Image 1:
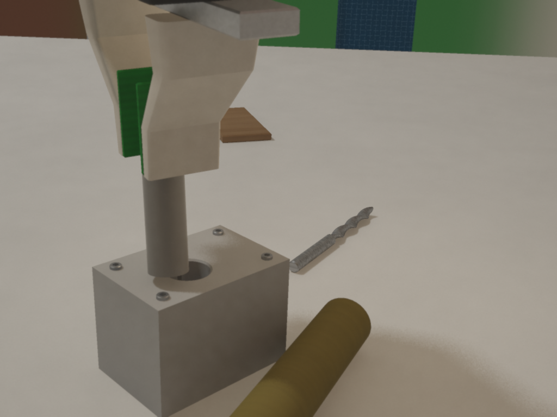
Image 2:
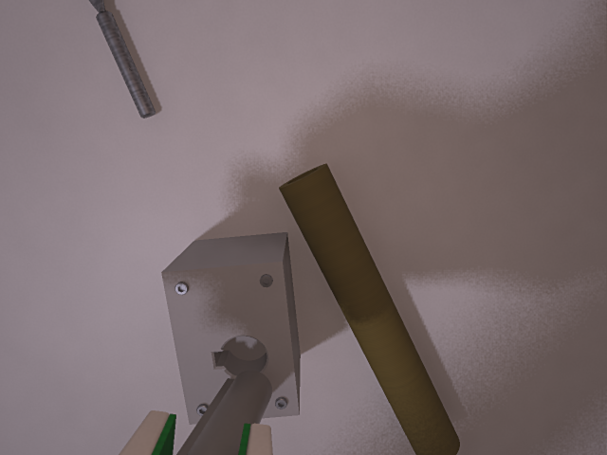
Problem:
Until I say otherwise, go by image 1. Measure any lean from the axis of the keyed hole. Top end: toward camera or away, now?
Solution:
away
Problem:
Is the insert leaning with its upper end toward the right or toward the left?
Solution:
Its upper end is leaning toward the left.
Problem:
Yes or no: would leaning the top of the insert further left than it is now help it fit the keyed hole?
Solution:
no
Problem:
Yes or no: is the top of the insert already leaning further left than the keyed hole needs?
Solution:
yes
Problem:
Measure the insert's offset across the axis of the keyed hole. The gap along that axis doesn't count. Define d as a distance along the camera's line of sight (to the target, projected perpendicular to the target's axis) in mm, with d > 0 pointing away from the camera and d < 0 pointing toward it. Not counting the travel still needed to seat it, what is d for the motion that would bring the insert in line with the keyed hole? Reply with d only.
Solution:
7
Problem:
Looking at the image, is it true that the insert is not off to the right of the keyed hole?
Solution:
Yes
